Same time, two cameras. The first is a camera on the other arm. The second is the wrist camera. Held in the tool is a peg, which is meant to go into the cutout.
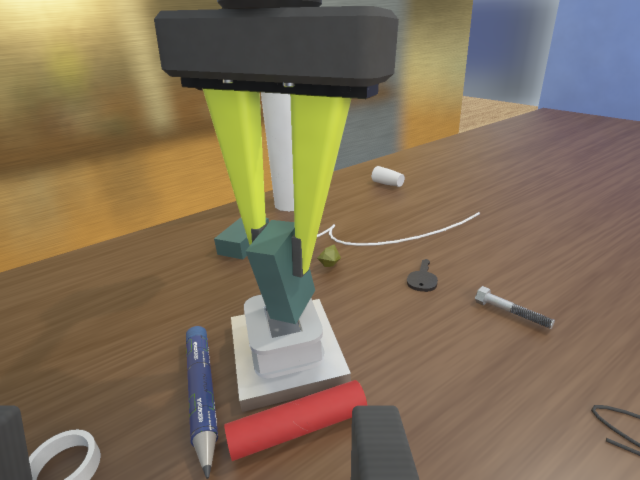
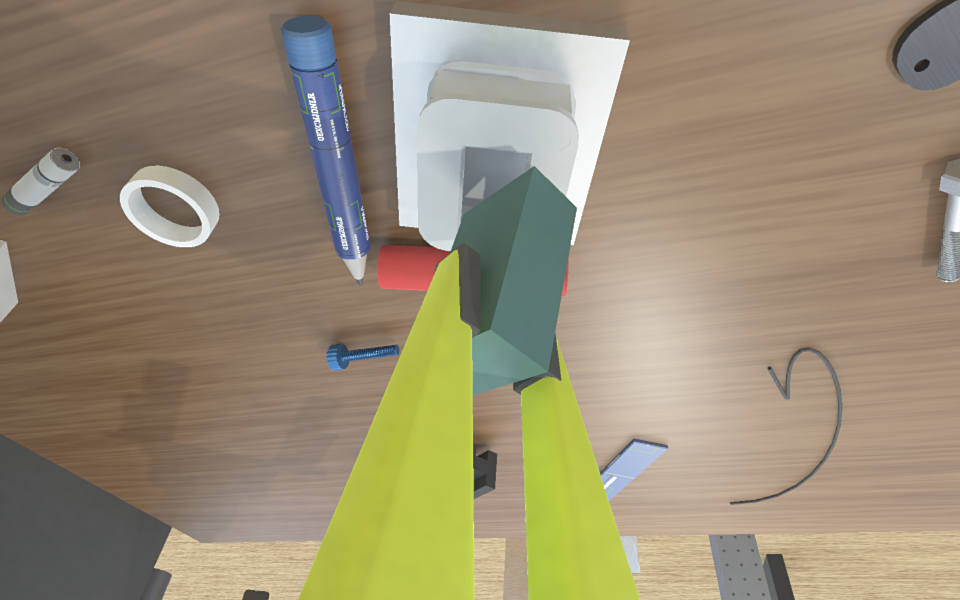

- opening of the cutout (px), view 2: (491, 194)
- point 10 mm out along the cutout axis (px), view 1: (280, 306)
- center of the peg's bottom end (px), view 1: (293, 304)
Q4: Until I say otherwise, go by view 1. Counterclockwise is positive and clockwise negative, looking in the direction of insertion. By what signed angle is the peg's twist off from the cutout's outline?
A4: -38.8°
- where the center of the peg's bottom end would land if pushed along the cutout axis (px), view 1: (294, 314)
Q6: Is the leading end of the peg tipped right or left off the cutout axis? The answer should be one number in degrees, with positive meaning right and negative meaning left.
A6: 7.7
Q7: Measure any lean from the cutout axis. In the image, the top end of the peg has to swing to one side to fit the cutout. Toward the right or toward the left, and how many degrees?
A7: Toward the right, 7.7°
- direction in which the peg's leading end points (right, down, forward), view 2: [0.23, -0.77, 0.59]
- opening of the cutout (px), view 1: (282, 318)
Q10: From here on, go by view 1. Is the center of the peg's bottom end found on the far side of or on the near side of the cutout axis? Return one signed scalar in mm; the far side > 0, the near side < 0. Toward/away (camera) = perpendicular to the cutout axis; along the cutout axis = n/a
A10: 2
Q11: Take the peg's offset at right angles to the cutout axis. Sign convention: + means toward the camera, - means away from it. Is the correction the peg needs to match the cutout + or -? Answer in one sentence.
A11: The correction is +.
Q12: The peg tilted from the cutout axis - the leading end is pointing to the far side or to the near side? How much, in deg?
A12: far side, 6.2 deg
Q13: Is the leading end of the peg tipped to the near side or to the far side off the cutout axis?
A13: far side
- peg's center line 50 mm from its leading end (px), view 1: (275, 246)
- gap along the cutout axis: 9 mm
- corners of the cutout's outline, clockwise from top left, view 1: (265, 307), (291, 301), (301, 330), (271, 337)
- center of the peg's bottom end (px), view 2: (518, 210)
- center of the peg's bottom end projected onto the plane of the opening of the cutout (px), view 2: (519, 193)
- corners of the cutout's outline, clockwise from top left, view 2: (464, 148), (528, 155), (515, 234), (459, 228)
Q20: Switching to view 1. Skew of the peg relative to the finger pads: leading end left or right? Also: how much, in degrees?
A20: right, 5.2 deg
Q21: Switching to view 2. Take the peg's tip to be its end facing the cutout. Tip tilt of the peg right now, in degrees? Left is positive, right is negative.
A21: -8.5°
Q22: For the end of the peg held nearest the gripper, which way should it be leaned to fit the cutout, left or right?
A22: right
